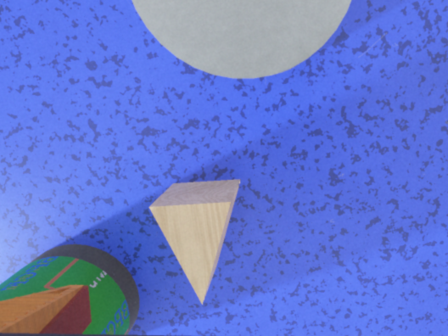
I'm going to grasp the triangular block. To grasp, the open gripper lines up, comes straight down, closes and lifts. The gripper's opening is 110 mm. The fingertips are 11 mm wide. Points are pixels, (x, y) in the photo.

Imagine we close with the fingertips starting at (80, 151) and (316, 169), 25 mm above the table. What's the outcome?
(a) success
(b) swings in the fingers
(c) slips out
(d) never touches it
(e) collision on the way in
d
